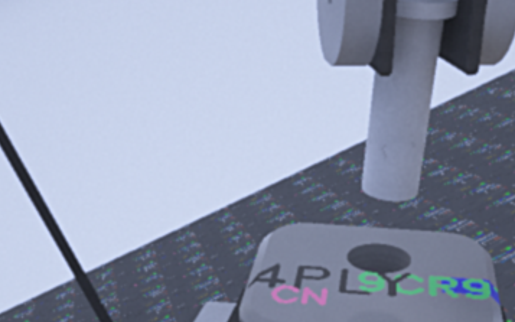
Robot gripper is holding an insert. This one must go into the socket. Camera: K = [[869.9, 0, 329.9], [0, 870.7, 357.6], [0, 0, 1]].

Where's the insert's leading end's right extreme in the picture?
(417, 192)

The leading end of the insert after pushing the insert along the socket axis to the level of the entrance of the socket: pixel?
(383, 270)

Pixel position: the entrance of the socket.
(379, 258)

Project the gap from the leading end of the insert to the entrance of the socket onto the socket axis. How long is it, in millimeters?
14.2 mm

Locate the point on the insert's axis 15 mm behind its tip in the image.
(402, 93)

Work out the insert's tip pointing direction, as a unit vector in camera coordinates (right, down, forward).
[-0.08, 0.82, 0.57]

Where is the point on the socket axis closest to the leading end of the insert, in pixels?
(385, 177)

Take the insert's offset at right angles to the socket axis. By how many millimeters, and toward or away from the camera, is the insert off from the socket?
4.4 mm toward the camera.

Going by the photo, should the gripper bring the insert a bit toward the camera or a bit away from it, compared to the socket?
A bit away from the camera, 4.4 mm.

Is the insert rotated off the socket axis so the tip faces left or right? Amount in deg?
3 deg left

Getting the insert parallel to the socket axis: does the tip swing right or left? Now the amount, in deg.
3 deg right

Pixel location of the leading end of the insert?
(389, 189)

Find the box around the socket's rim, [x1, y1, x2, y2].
[346, 243, 411, 273]

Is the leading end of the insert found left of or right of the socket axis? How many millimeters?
0.8 mm right

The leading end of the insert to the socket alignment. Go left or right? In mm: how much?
0.8 mm left
